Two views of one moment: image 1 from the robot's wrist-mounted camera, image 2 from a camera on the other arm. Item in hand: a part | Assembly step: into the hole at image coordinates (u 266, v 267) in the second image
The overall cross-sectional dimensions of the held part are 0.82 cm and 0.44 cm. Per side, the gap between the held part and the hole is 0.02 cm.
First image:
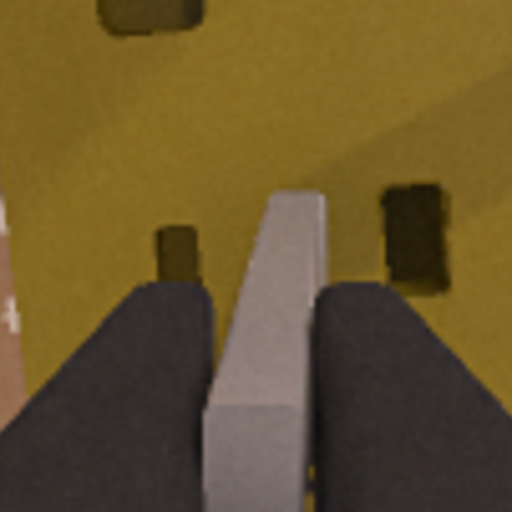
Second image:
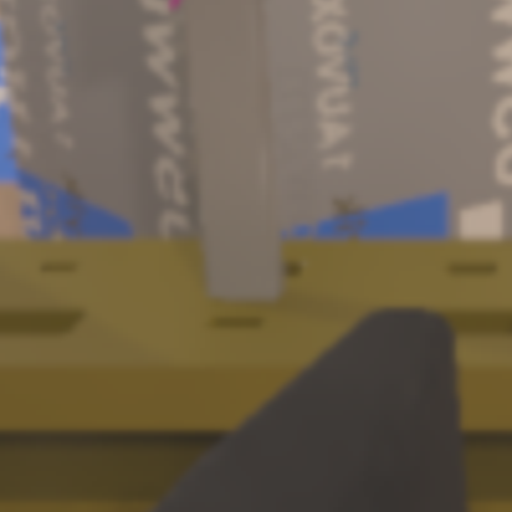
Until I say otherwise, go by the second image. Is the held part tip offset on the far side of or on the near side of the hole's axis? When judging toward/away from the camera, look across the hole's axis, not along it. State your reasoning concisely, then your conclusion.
Tip at (246, 291), hole at (266, 267)
Gap along the axis ≈ 0.3 mm
Pushed straight in, it lands at (246, 293)
Its miss has a component of 24.7 px to the near side
Scale that way ≈ 2.84 px/mm
Offset = 24.7 / 2.84 = 8.7 mm
So: near side

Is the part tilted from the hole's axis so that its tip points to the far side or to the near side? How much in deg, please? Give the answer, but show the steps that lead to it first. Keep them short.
If it were straight, the part would be seen about 70° from end-on
It's seen about 68° from end-on
Its tail end leans 70 - 68 = 2° to the near side, so its tip points to the far side
So: 2° to the far side
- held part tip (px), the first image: (297, 246)
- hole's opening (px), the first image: (416, 242)
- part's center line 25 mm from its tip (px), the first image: (284, 317)
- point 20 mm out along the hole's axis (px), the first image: (435, 294)
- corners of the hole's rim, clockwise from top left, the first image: (380, 189), (443, 183), (451, 295), (389, 301)
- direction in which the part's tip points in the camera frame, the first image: [0.05, -0.20, 0.98]
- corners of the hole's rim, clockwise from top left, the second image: (234, 261), (305, 261), (298, 274), (226, 274)
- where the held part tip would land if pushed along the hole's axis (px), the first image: (297, 245)
